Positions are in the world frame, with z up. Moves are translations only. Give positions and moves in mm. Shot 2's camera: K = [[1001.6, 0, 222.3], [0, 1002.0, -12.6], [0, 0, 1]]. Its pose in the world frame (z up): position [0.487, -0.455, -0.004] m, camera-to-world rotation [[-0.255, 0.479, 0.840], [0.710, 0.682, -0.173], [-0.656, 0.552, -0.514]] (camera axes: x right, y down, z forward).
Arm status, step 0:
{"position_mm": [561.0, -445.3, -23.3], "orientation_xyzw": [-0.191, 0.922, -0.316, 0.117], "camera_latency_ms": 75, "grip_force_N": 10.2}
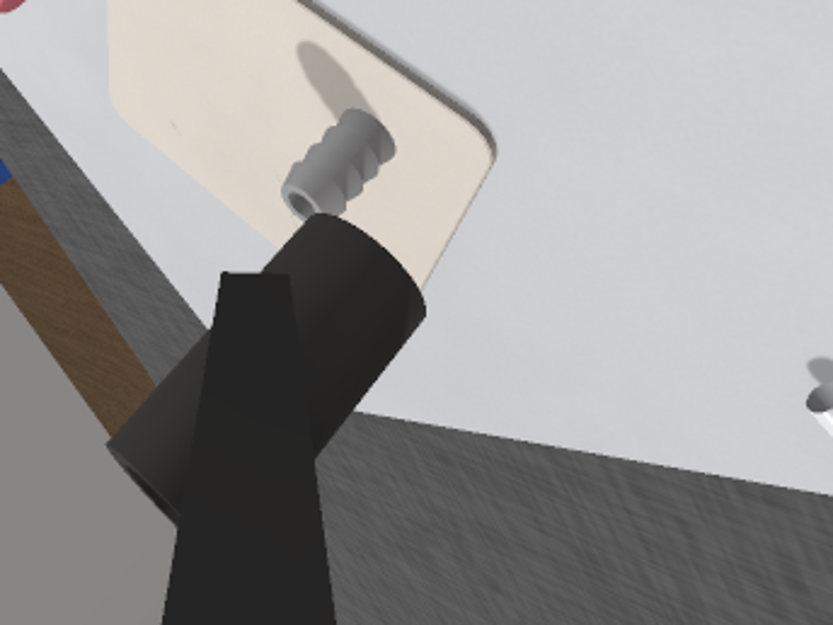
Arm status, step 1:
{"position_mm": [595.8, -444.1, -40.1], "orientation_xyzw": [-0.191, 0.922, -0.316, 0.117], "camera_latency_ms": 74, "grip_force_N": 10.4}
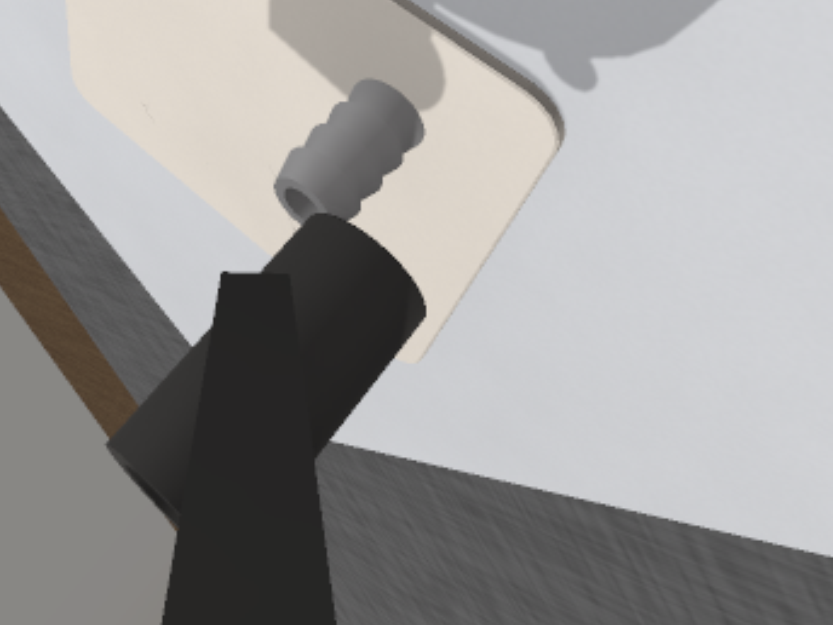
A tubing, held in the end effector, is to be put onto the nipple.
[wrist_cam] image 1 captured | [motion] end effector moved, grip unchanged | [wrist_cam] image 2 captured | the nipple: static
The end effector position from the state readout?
[595.8, -444.1, -40.1]

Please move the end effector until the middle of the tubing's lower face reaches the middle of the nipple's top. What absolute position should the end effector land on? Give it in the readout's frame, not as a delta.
[599.3, -453.6, -41.5]

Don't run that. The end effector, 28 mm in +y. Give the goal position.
[595.8, -416.1, -40.1]
